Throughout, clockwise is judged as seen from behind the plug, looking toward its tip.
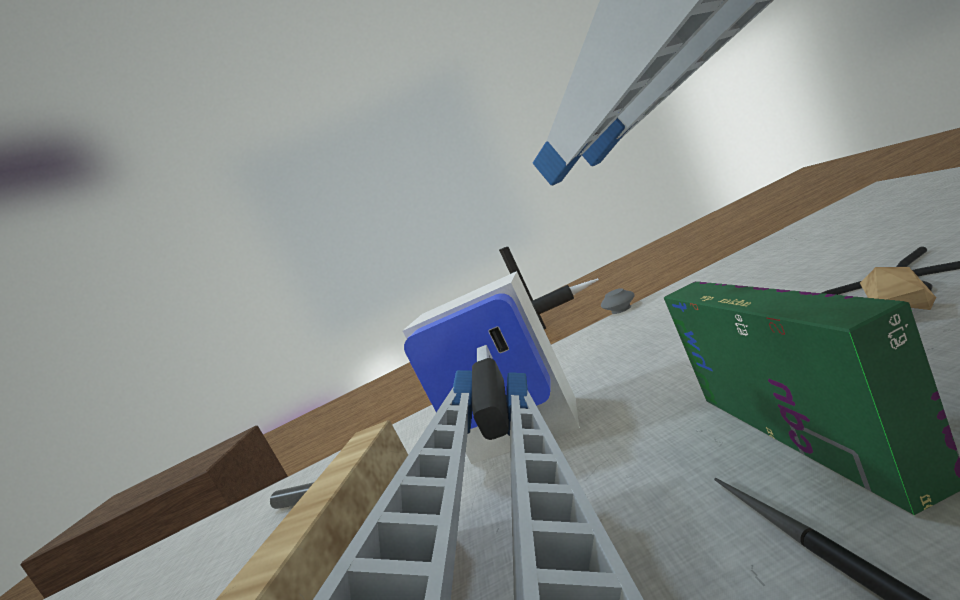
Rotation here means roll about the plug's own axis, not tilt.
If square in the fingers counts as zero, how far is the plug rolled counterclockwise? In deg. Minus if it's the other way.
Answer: +24
